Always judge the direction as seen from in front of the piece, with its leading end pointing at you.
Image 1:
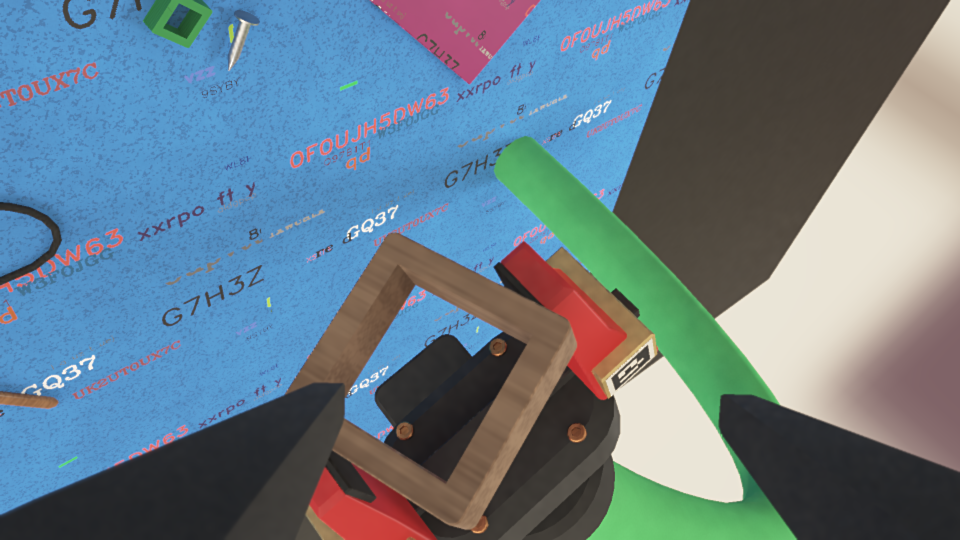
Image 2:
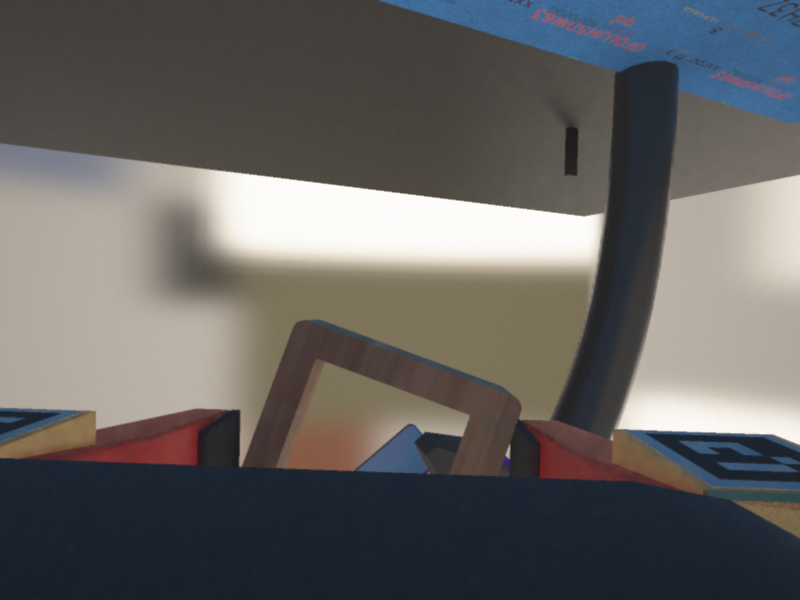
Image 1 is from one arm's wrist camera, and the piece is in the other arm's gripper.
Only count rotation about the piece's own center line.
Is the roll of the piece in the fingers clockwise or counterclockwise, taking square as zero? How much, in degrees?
Counterclockwise, 18°

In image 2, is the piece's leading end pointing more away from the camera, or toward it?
Away
